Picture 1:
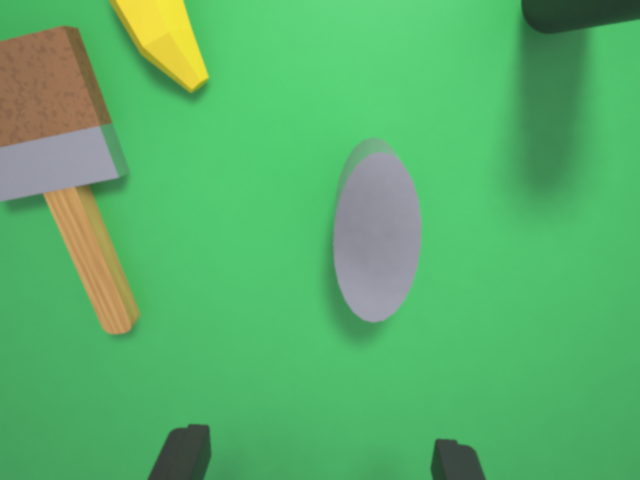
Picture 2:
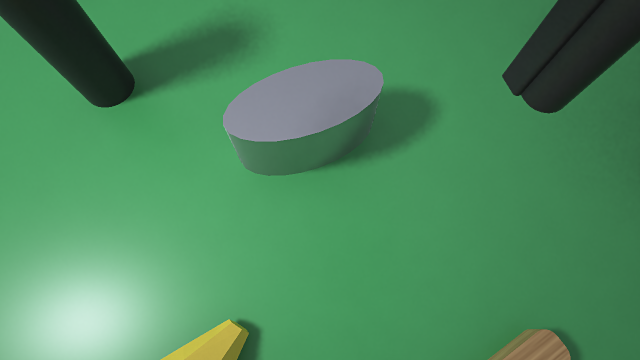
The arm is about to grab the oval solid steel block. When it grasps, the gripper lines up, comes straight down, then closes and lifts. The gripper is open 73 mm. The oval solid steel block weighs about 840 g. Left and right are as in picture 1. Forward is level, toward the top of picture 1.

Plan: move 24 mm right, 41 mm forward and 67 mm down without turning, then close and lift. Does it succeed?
No
